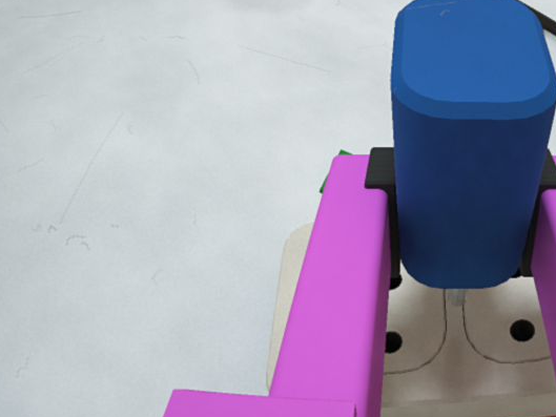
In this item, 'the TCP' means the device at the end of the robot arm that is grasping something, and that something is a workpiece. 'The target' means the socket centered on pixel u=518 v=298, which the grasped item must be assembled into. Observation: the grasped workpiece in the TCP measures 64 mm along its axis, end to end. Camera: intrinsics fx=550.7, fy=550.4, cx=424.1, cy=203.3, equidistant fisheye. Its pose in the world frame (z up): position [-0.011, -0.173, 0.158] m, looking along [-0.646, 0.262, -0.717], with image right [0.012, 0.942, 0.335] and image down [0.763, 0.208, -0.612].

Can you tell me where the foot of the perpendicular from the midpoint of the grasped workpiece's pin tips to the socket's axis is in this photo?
x=518, y=268
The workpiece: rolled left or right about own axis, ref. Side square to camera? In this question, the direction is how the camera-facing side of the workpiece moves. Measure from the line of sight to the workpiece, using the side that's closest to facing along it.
Right
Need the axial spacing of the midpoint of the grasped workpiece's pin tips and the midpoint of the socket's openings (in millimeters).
14.7 mm
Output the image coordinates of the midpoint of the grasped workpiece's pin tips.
x=455, y=265
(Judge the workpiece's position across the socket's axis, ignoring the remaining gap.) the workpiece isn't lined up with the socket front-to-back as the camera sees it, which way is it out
back, away from the camera
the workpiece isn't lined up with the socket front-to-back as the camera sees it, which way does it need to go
forward, toward the camera
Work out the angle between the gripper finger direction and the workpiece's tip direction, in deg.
73°
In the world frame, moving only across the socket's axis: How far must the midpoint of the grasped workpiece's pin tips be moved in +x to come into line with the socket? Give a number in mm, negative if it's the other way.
2.4
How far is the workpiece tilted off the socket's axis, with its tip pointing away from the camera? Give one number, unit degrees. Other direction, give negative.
0
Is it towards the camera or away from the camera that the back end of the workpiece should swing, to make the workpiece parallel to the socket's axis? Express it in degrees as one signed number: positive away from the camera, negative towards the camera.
0
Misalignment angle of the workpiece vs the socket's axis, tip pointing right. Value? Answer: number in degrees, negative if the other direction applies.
-8
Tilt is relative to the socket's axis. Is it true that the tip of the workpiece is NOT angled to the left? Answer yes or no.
no
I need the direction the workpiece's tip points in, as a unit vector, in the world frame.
[0.00, 0.33, -0.94]
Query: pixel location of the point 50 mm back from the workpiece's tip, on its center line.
x=467, y=105
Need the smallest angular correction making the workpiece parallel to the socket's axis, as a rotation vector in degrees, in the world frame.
[8, 0, 0]
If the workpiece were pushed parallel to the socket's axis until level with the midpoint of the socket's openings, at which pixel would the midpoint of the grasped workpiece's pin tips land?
x=460, y=295
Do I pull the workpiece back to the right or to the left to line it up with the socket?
right
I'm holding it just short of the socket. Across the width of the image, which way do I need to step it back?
To the right.
